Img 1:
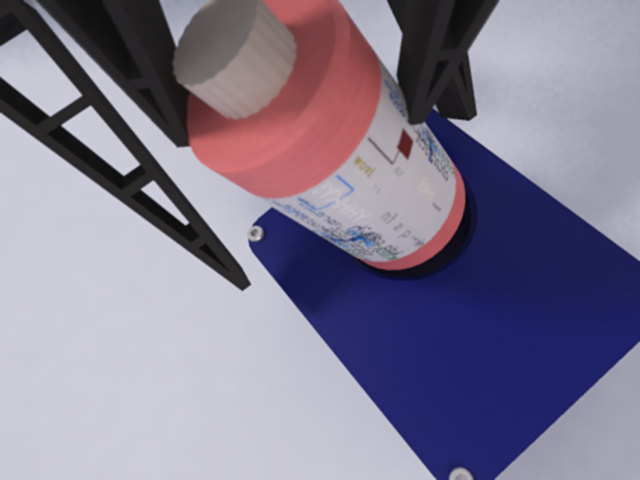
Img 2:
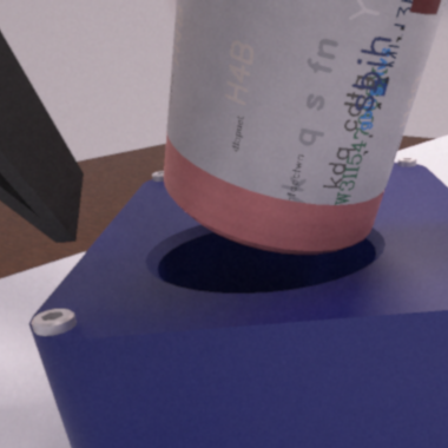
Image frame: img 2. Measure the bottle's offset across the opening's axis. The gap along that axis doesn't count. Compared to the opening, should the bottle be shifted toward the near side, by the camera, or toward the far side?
Toward the near side, 2.0 mm.

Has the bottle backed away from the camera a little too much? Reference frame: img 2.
Yes

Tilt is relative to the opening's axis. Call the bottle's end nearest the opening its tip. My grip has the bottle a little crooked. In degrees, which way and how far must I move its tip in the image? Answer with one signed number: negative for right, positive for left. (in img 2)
-15.7°

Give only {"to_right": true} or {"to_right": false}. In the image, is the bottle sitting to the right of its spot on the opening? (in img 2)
{"to_right": true}

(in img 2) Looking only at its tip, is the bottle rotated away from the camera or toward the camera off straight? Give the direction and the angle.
Away from the camera, 11.8°

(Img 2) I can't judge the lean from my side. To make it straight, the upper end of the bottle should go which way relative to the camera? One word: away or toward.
away

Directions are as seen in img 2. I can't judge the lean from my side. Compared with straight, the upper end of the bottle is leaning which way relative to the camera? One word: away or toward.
toward
